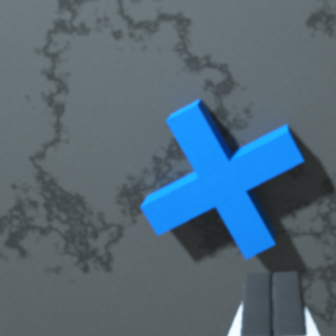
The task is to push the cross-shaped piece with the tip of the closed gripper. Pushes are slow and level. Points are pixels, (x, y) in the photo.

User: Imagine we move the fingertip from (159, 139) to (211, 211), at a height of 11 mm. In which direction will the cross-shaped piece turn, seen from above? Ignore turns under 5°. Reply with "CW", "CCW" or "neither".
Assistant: CCW
